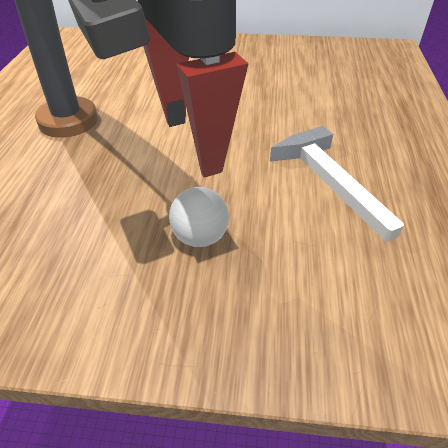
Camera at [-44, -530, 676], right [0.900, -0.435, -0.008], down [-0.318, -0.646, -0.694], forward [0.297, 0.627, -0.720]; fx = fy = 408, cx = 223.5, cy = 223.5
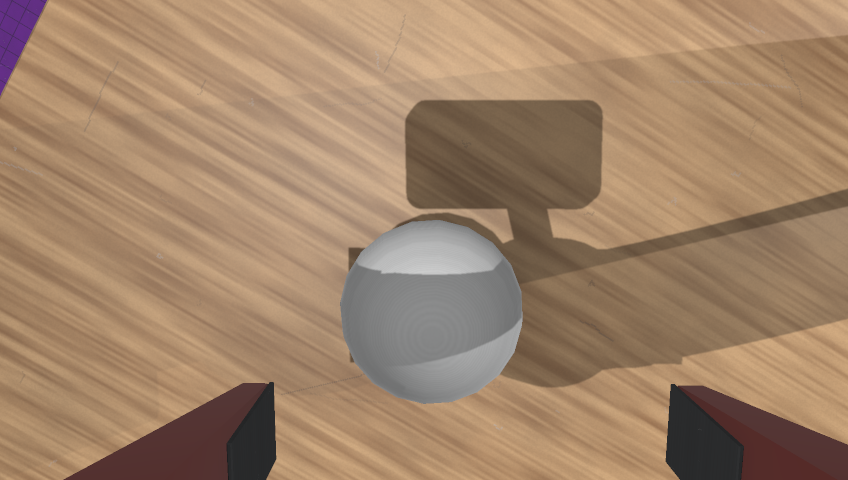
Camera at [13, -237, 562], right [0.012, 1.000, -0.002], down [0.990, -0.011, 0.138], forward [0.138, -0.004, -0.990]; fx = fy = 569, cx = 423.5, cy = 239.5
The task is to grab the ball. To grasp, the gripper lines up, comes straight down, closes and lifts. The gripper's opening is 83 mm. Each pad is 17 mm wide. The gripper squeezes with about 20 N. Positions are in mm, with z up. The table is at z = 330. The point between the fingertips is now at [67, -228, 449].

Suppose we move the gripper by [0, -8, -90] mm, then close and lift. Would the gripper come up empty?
No

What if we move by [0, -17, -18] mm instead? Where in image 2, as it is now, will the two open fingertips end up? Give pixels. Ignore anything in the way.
[226, 388] and [568, 390]

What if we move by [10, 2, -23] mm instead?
[309, 417] and [635, 419]

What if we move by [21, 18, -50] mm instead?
[381, 410] and [656, 412]
